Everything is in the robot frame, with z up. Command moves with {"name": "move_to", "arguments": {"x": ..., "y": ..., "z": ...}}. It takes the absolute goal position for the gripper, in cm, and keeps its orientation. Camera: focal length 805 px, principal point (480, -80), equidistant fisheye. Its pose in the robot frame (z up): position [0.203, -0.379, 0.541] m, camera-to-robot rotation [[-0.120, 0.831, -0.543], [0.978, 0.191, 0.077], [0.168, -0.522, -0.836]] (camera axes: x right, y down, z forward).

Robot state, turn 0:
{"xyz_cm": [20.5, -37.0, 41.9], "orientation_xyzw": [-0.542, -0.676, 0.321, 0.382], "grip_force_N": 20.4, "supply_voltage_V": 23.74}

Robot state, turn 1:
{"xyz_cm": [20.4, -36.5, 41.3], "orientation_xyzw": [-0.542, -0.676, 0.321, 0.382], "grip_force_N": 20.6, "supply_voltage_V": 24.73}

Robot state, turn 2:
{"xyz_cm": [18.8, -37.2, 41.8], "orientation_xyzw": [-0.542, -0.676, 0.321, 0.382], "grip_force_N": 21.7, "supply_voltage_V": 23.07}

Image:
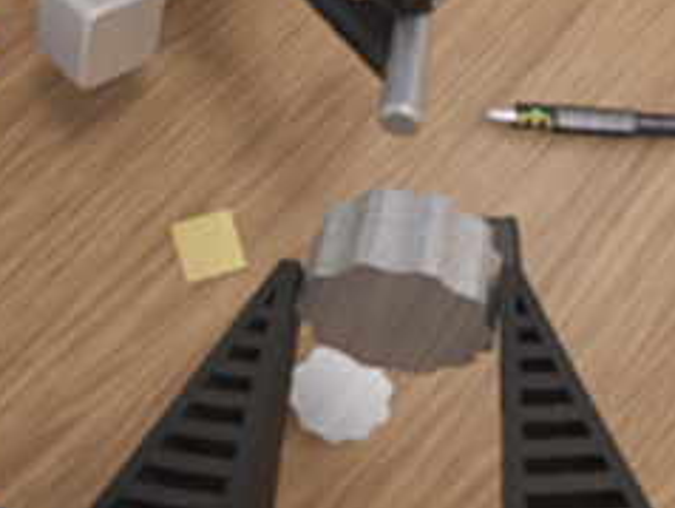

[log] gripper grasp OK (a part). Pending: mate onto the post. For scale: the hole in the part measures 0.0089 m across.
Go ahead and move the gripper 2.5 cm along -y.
{"name": "move_to", "arguments": {"x": 18.8, "y": -39.7, "z": 41.8}}
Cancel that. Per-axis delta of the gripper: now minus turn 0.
[-1.7, -0.2, -0.1]
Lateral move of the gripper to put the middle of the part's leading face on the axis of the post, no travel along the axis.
{"name": "move_to", "arguments": {"x": 18.8, "y": -37.6, "z": 41.7}}
